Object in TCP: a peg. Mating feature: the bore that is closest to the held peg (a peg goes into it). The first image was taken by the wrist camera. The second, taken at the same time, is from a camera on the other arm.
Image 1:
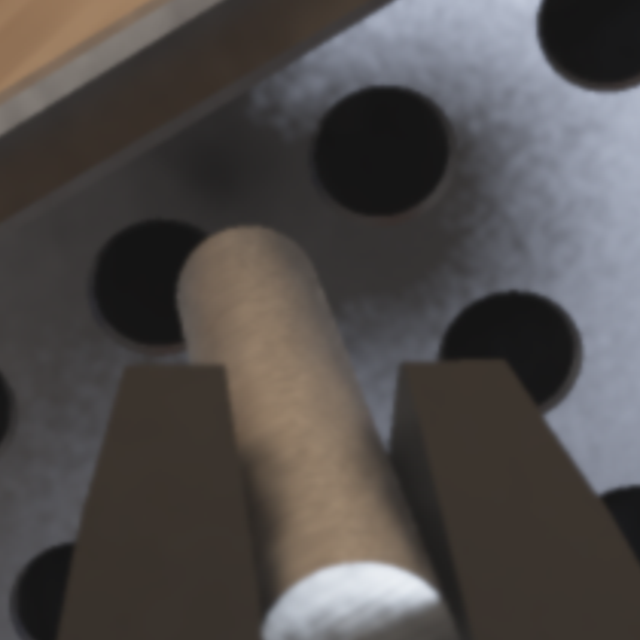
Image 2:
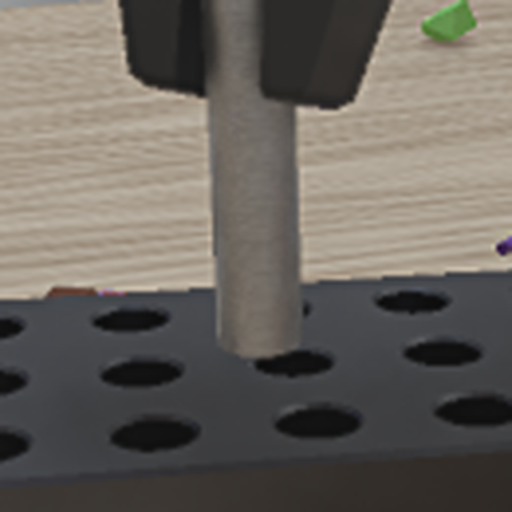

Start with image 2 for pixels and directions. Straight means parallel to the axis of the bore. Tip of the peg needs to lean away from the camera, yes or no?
No
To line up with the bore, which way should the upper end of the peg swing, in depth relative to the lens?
Away from the lens
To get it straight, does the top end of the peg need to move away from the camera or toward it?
Away
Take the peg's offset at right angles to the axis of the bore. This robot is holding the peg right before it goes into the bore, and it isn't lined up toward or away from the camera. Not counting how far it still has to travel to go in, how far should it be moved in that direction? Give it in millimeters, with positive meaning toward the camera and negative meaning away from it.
-2 mm
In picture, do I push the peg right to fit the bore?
Yes
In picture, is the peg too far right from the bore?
No
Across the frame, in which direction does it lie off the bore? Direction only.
left
